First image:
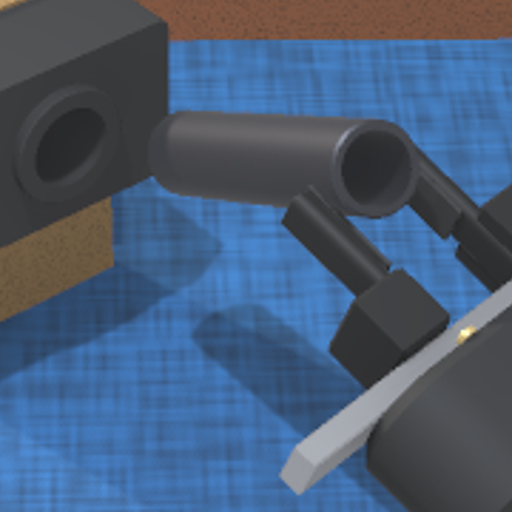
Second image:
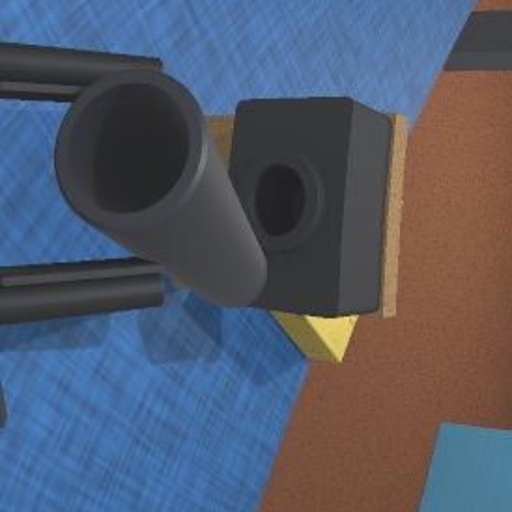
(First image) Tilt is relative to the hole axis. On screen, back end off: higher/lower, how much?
Higher, 11.0°
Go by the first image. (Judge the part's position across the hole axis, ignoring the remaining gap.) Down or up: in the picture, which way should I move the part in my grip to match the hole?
down
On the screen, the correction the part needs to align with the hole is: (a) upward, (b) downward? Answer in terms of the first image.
(b) downward
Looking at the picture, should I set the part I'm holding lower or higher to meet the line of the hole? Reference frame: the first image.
lower
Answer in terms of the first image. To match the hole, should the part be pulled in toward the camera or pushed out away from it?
Pulled in
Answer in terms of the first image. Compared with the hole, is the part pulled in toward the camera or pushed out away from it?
Pushed out
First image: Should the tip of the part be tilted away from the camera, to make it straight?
No
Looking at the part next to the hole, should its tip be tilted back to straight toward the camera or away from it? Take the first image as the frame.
Its tip should be tilted back toward the camera.
